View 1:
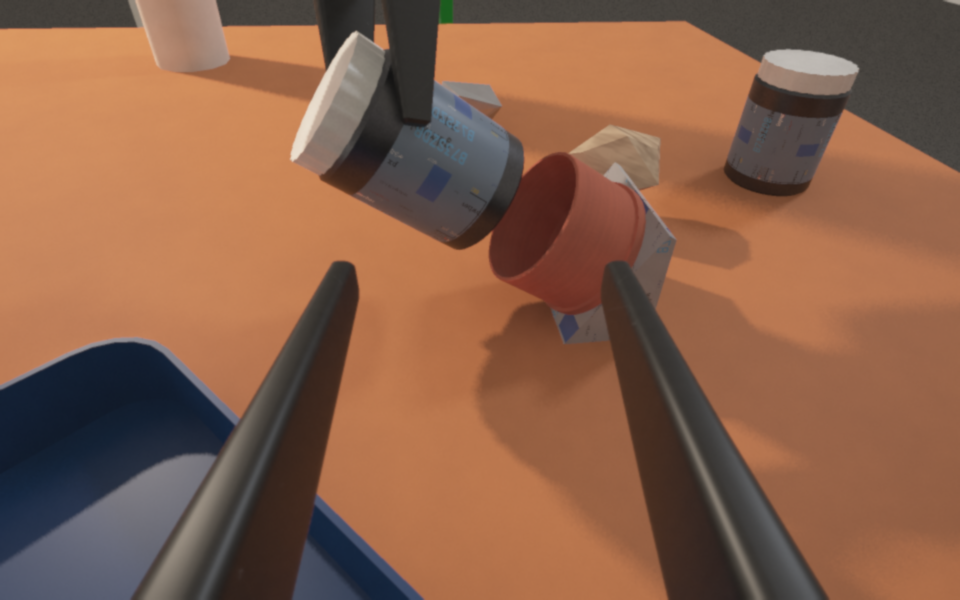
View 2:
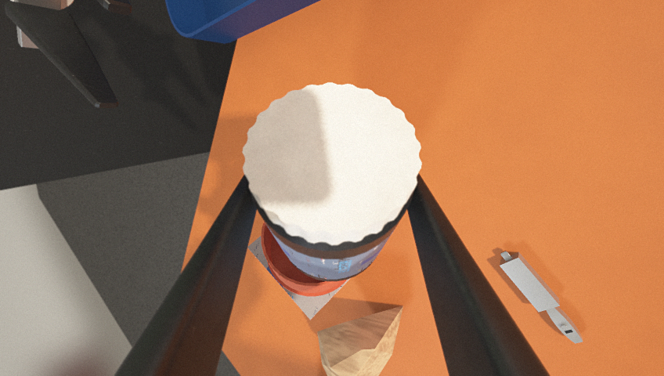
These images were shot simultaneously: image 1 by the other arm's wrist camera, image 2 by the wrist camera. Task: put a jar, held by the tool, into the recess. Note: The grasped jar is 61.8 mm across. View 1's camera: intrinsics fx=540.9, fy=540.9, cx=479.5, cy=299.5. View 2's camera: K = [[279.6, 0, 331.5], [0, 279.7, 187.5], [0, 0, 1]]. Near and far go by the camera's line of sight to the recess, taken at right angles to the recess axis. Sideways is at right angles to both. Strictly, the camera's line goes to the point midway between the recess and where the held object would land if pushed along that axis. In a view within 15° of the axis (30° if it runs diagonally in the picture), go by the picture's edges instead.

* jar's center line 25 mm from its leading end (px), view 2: (331, 214)
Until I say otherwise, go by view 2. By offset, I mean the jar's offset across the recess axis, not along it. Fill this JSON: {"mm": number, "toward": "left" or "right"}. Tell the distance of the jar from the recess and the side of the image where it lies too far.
{"mm": 12.1, "toward": "right"}
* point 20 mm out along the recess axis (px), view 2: (312, 222)
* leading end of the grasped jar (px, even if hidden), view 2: (331, 228)
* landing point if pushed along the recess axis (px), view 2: (330, 238)
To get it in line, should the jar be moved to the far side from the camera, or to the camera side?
To the far side from the camera, 3.0 mm.
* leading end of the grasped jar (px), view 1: (484, 194)
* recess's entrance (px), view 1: (529, 215)
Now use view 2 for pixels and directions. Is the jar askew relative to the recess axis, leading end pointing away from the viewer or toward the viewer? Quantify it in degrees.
1° away
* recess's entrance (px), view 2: (312, 232)
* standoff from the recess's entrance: 21.0 mm
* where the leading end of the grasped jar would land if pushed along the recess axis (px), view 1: (518, 213)
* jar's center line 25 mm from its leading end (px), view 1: (443, 169)
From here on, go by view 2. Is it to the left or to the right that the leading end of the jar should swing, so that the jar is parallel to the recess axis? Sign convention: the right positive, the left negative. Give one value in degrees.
-3
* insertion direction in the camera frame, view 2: [-0.06, 0.45, 0.89]
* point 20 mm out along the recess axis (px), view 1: (496, 197)
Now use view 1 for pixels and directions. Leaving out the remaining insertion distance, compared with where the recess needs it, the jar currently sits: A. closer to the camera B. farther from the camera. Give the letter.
B
